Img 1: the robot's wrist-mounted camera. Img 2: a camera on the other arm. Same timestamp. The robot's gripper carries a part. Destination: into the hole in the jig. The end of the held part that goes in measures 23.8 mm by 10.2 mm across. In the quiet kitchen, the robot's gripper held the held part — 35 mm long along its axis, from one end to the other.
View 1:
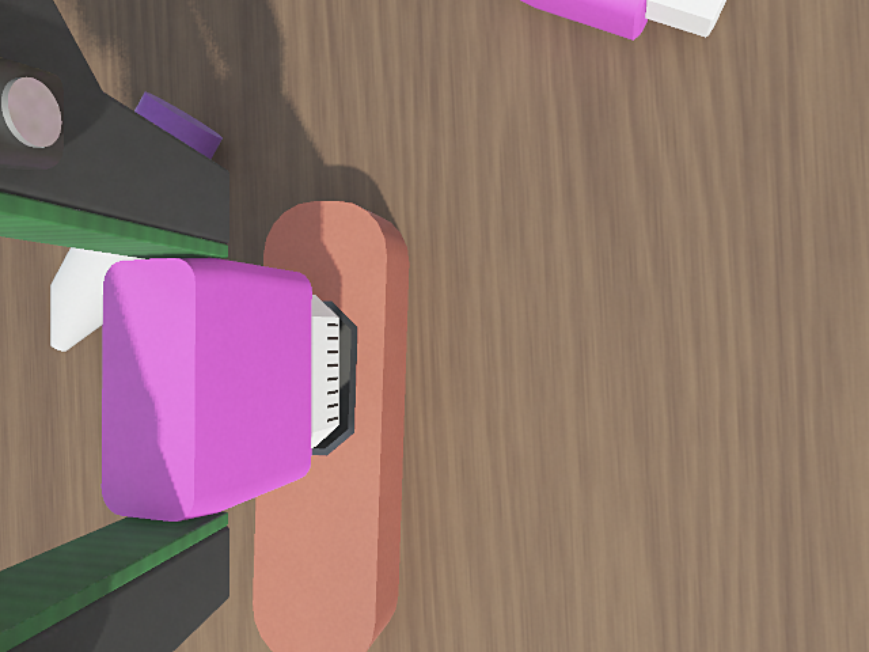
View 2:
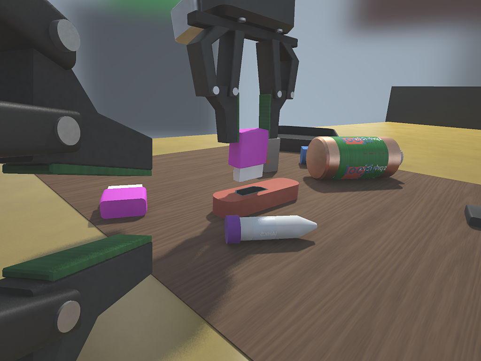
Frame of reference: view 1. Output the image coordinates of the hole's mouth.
[320, 378]

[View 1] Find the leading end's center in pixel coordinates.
[310, 370]

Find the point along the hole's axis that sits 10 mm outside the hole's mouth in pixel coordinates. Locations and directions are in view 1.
[293, 382]

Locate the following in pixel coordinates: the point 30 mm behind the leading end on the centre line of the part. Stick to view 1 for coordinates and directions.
[179, 385]

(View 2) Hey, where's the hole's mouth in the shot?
[250, 190]

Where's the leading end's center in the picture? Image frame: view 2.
[246, 177]

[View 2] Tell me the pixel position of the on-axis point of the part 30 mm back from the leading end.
[249, 137]

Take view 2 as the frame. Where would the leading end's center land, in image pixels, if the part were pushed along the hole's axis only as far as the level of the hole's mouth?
[245, 189]

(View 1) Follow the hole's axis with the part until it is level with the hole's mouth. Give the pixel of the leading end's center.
[335, 367]

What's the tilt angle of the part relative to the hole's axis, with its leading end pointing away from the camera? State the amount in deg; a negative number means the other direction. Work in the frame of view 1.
-3

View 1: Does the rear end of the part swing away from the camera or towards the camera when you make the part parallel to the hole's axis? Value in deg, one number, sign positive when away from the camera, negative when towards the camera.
-3

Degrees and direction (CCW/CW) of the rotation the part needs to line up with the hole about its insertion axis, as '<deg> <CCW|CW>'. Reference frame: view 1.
2 CW

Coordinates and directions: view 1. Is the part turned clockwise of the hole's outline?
No.

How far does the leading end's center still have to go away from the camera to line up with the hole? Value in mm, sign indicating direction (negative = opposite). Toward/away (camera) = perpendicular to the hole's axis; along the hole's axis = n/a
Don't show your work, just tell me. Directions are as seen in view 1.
+3.0

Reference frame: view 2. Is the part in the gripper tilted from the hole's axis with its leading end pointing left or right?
Left

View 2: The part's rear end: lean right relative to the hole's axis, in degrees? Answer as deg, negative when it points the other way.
+2

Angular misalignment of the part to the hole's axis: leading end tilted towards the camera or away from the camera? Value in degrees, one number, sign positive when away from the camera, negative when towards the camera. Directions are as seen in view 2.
+3

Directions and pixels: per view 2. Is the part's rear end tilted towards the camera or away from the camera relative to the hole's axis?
Towards
